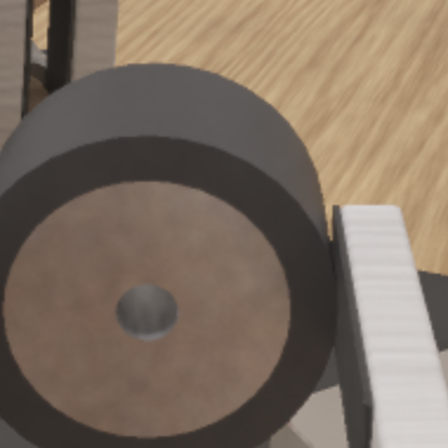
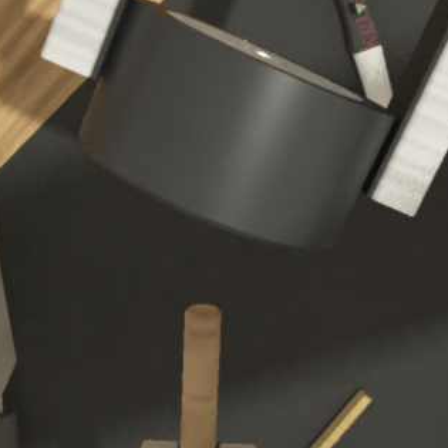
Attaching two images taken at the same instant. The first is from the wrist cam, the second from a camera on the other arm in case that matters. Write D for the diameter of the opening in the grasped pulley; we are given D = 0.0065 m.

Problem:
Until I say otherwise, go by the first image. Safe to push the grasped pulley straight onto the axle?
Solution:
Not yet. Swing the grasped pulley's tail end 21° right, pivoting on its leading end. Shift the grasped pulley 0.94 cm toward the bottom of the picture. Then slide it straight on.
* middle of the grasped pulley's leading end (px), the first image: [155, 218]
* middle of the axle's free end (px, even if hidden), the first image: [100, 209]
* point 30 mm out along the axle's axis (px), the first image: [175, 324]
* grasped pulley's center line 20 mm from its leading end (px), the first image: [147, 309]
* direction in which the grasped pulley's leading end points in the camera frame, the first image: [-0.03, -0.25, 0.97]
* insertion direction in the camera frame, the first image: [-0.38, -0.23, 0.89]
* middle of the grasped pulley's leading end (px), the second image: [208, 189]
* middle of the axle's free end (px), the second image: [203, 309]
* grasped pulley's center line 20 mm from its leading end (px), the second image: [264, 59]
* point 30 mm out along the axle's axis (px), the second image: [210, 125]
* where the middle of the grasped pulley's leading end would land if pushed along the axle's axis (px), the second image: [202, 332]
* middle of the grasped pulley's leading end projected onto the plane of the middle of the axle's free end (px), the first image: [101, 143]
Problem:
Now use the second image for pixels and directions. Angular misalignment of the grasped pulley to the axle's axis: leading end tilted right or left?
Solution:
left
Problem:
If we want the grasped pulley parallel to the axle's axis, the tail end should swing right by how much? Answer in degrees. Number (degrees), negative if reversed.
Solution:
-21
